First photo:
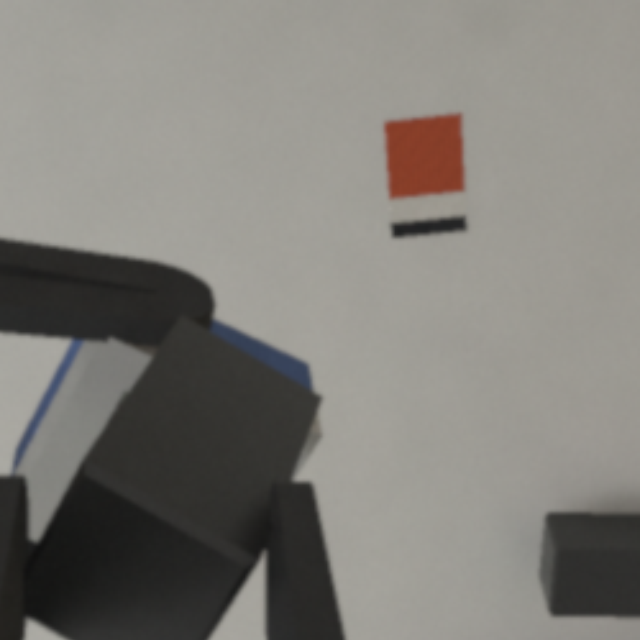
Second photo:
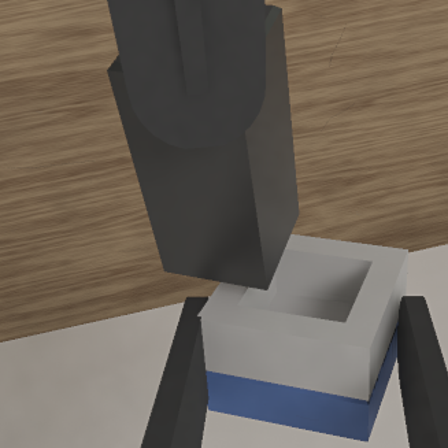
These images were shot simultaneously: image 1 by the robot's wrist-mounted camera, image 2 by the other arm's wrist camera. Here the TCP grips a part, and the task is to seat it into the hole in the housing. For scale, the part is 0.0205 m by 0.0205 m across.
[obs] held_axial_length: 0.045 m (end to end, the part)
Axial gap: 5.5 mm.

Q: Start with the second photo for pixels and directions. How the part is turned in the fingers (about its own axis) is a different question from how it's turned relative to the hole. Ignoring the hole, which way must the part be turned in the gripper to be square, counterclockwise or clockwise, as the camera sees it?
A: It must be turned counterclockwise in the gripper.

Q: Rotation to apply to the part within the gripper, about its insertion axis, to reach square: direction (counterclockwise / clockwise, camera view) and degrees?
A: counterclockwise, 26°

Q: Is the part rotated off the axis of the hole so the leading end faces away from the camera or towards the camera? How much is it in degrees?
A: away, 14°

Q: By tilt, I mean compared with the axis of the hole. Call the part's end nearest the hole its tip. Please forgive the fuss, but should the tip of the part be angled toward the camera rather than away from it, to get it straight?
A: Yes

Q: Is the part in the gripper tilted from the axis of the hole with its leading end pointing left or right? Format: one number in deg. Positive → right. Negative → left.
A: 2

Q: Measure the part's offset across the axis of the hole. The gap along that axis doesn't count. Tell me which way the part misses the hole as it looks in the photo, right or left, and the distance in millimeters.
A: Left, 13.6 millimeters

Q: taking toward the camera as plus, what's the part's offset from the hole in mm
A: -6.2 mm

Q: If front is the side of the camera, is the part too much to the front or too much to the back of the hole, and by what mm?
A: Too much to the back, 6.2 mm.
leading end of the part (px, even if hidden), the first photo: (216,416)
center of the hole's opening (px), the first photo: (159,482)
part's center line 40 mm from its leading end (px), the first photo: (139,562)
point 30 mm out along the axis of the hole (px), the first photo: (157,607)
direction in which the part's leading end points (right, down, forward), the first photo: [0.23, -0.44, 0.87]
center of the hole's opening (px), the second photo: (307,282)
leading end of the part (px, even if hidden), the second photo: (233,245)
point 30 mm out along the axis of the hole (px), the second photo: (301,136)
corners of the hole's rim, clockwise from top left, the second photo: (273,247), (372,261), (345,322), (237,305)
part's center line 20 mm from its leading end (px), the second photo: (219,165)
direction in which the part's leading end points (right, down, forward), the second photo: [0.07, 0.62, 0.78]
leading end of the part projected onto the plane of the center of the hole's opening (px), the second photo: (236,269)
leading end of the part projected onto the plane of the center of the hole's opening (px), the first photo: (215,397)

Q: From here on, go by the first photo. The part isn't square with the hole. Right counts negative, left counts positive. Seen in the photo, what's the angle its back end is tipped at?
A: 13°

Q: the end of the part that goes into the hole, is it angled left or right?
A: right

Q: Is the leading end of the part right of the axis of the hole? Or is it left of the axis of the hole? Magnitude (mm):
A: right, 7.8 mm

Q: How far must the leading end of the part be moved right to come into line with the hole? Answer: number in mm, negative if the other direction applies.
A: -7.8
